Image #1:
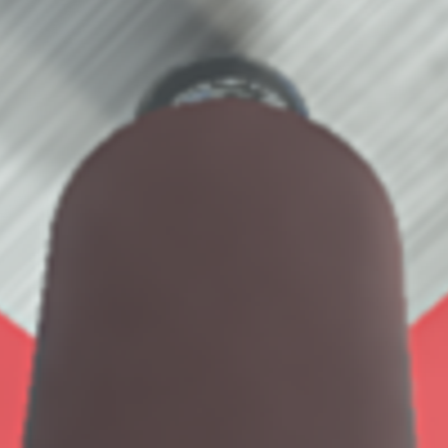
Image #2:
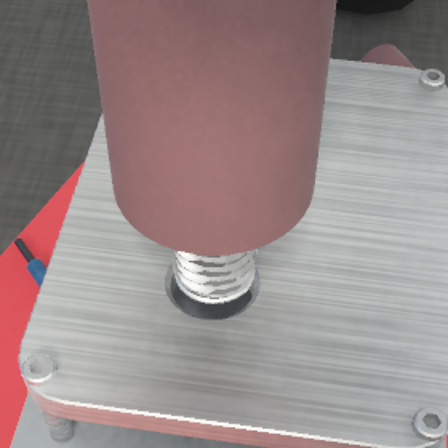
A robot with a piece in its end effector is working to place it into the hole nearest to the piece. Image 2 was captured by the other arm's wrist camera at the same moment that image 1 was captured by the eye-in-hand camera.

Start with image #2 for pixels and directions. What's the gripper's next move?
It's lined up and straight, so slide it straight in.
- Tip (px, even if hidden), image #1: [227, 145]
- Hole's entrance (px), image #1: [221, 134]
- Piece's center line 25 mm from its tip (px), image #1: [224, 264]
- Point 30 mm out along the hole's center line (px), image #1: [219, 272]
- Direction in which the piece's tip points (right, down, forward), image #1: [0.04, -0.50, 0.87]
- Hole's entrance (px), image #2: [212, 281]
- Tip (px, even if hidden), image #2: [214, 273]
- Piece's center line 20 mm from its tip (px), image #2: [213, 195]
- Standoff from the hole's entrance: 3 mm
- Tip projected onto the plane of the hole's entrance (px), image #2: [214, 283]
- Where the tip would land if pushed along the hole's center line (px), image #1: [227, 133]
